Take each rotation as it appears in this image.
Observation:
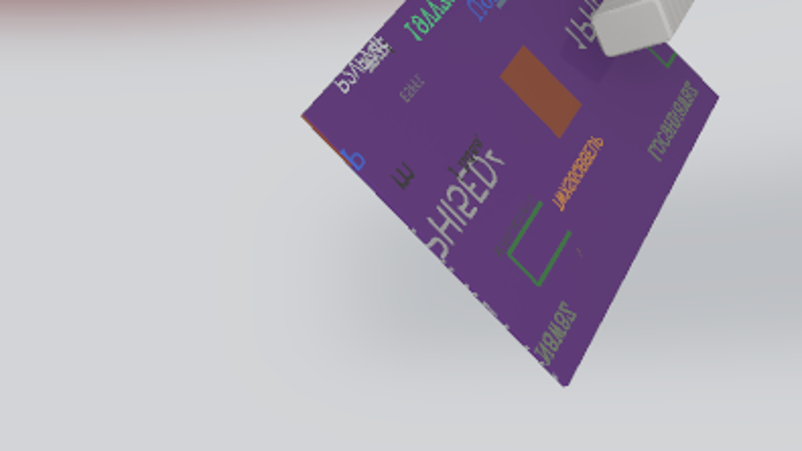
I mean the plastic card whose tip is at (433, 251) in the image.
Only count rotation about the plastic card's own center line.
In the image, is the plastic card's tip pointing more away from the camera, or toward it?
Toward
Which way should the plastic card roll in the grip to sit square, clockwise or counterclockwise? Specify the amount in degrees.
Clockwise, 20°
